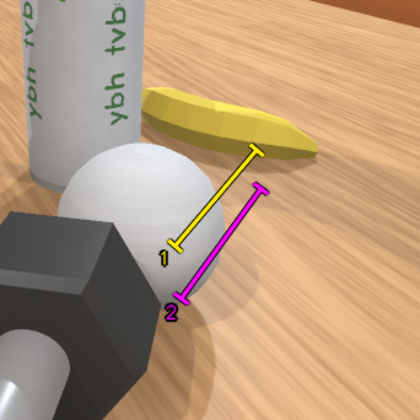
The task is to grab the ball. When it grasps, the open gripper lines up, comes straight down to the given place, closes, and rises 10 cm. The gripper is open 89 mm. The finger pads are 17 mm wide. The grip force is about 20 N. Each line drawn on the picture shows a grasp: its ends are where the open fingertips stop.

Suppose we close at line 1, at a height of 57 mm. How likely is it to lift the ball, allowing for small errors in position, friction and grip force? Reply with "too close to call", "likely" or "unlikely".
unlikely
